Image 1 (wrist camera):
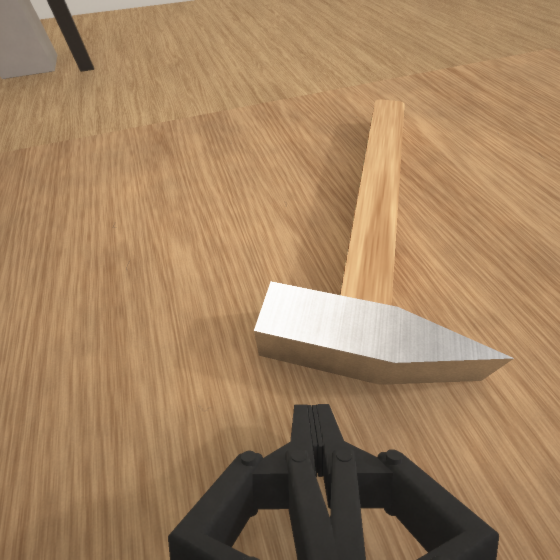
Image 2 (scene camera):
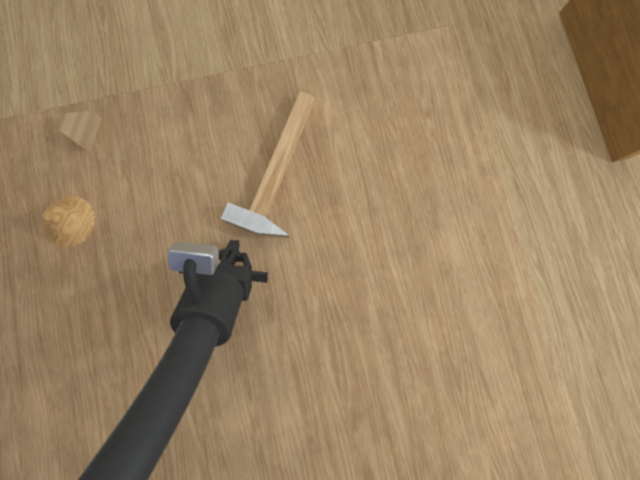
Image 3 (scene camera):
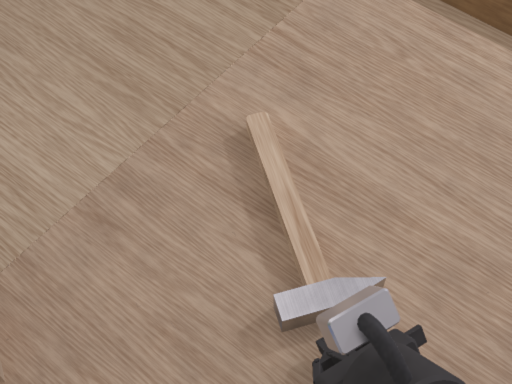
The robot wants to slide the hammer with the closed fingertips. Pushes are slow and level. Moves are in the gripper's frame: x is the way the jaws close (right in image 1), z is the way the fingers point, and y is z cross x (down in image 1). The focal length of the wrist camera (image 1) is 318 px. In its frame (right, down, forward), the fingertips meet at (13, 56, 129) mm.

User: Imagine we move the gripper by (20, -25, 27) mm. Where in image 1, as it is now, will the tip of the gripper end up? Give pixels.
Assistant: (348, 334)

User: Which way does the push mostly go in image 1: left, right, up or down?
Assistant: up

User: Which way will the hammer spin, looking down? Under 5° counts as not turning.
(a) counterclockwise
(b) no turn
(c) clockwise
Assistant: b

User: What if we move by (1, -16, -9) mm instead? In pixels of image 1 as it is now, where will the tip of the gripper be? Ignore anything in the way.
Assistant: (316, 392)

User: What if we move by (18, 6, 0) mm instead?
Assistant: (355, 431)

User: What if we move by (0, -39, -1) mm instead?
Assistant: (311, 327)

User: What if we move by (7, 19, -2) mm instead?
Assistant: (329, 463)
